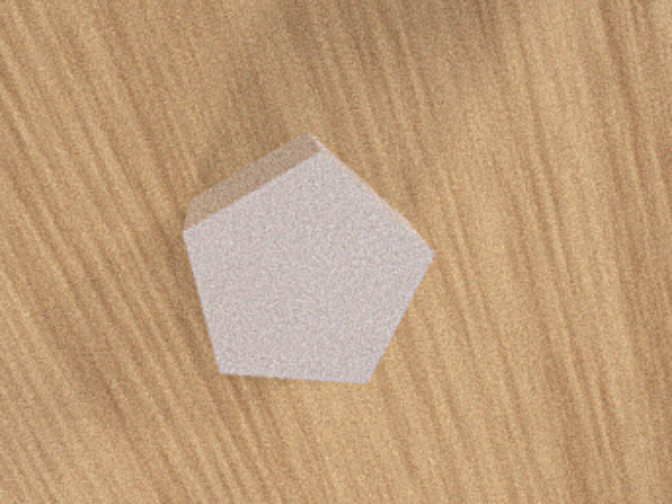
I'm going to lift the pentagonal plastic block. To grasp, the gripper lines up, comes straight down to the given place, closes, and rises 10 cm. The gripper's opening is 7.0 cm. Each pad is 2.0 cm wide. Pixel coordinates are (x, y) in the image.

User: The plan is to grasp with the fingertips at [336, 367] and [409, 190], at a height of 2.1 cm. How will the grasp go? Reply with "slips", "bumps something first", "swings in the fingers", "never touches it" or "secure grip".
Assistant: secure grip
